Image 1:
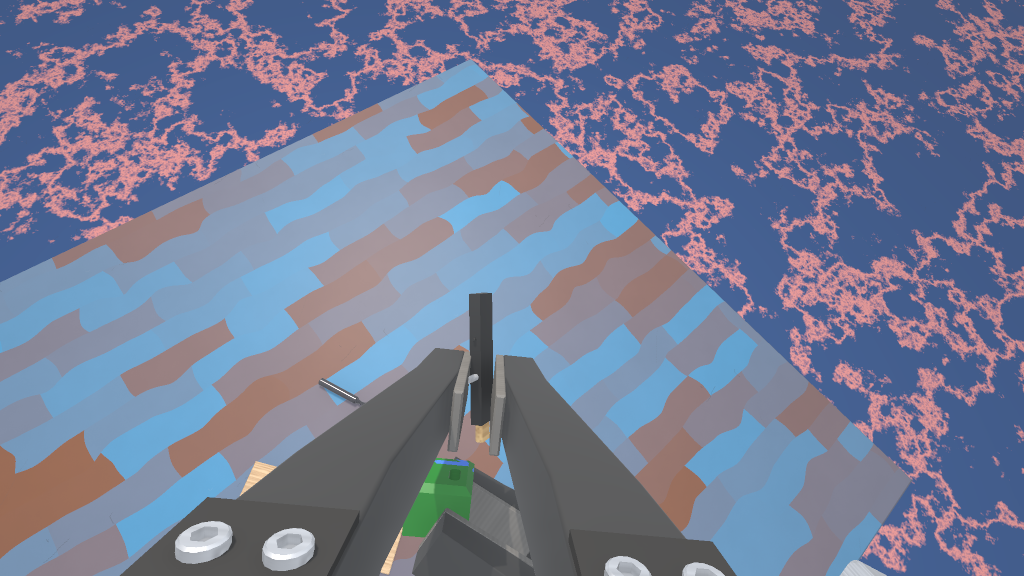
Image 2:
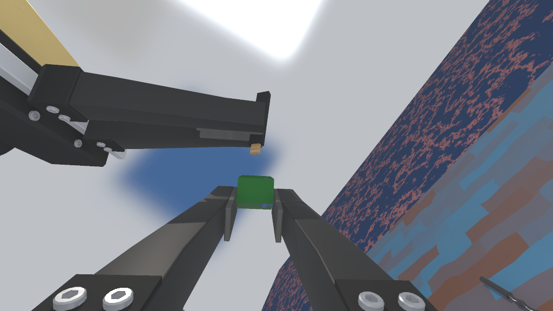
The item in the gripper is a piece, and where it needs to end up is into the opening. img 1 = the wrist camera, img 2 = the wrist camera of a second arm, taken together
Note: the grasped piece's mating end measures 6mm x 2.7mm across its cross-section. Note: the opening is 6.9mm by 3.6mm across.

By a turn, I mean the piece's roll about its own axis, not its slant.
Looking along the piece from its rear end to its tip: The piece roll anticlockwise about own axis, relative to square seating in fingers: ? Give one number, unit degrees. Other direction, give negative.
-26
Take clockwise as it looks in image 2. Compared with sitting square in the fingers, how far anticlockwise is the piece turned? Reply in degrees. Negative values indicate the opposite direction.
26
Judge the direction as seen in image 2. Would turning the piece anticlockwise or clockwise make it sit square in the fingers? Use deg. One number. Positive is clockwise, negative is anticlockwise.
26
